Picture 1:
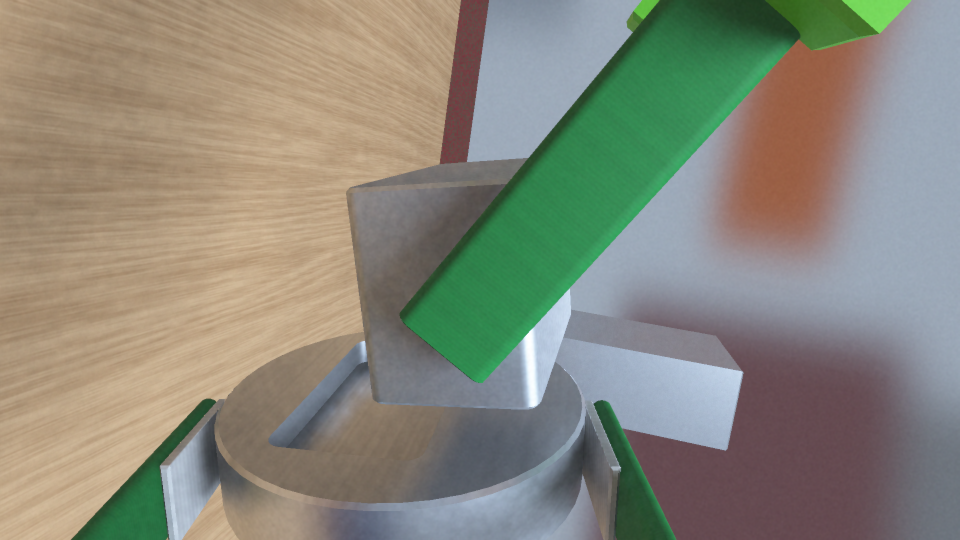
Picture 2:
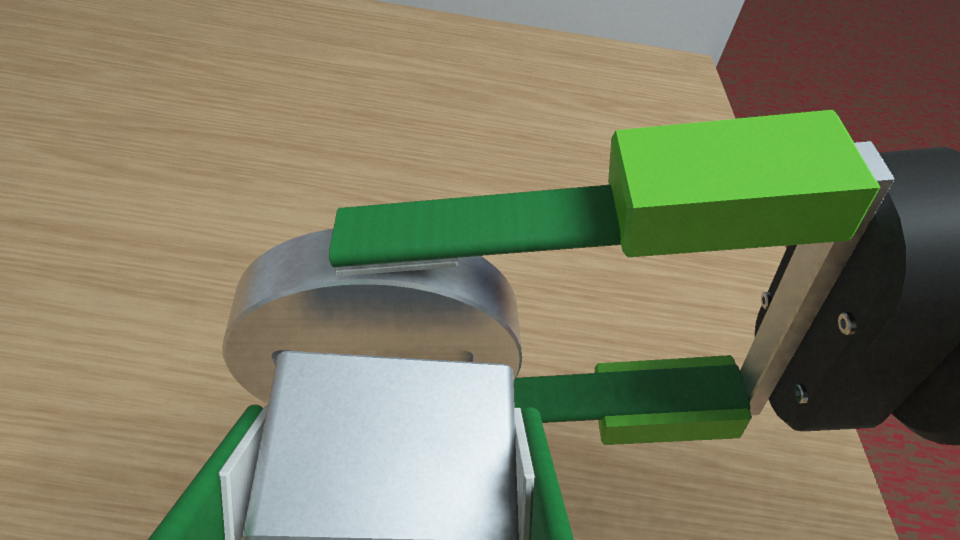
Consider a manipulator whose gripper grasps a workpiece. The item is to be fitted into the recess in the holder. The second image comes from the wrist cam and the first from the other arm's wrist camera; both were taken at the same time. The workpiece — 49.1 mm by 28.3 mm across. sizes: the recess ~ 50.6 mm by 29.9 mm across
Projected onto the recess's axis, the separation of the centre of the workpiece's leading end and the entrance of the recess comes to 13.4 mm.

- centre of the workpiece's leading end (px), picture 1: (486, 351)
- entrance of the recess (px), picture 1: (384, 388)
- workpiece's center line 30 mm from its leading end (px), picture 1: (473, 198)
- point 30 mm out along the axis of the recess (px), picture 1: (379, 255)
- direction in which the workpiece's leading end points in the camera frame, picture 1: [0.08, 0.97, 0.22]
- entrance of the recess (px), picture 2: (376, 378)
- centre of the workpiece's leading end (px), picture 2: (395, 382)
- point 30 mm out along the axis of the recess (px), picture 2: (368, 492)
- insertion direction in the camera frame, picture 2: [-0.04, -0.78, 0.62]
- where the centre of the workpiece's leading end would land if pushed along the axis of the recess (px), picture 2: (398, 331)
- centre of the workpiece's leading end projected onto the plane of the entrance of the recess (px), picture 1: (486, 413)

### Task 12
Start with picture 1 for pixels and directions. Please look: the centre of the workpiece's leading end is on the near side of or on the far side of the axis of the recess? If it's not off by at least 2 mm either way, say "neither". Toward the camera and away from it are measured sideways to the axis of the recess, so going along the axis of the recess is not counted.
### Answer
near side

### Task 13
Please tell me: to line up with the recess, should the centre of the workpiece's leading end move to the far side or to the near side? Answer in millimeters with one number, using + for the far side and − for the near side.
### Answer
+12.1

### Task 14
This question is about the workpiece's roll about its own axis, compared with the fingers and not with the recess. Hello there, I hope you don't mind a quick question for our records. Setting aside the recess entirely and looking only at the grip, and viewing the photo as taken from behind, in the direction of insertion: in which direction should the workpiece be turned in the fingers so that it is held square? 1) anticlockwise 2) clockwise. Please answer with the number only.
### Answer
1

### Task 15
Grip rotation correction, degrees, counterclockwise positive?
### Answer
+6.6°

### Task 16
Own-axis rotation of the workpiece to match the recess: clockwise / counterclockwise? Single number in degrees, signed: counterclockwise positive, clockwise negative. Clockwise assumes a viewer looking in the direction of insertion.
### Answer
+4.3

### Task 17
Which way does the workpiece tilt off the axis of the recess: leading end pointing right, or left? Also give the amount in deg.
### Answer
right, 4.7°

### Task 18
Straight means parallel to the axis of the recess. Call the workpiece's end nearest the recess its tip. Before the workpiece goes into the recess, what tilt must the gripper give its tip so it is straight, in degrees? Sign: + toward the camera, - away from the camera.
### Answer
-3.2°

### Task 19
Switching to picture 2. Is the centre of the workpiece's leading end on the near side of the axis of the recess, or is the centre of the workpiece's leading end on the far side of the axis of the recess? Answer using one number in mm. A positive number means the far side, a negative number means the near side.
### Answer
-23.9

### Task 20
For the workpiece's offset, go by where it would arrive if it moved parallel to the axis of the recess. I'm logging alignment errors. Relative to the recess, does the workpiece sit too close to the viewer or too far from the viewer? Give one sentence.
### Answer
It sits too close to the viewer.
